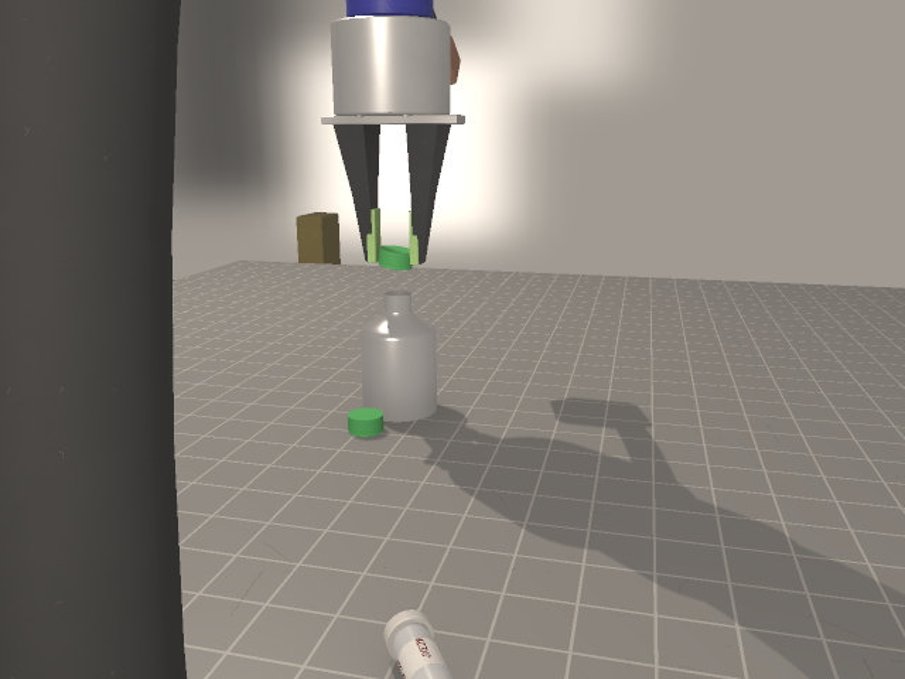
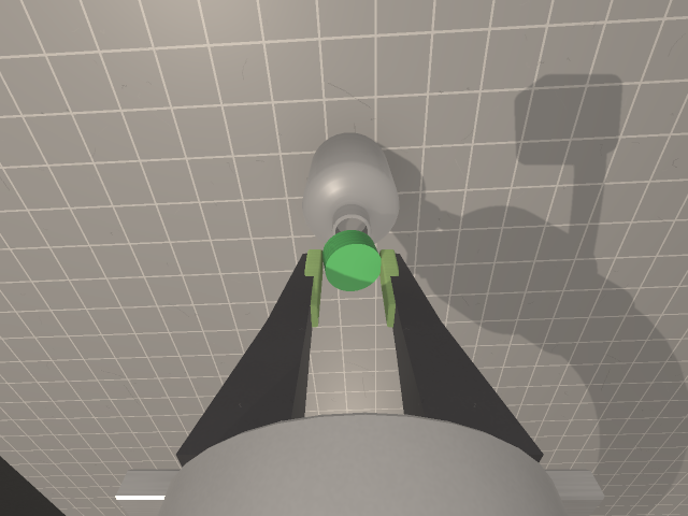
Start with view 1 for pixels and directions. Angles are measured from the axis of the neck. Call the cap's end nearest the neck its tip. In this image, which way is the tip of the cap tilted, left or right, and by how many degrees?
Left, 8 degrees
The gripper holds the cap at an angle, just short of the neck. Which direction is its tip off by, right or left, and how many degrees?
Left, 8 degrees
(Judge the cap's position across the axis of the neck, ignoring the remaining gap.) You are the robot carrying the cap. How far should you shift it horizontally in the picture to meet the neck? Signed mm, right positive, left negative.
+1 mm
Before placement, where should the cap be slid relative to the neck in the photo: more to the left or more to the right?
It should be slid more to the right.
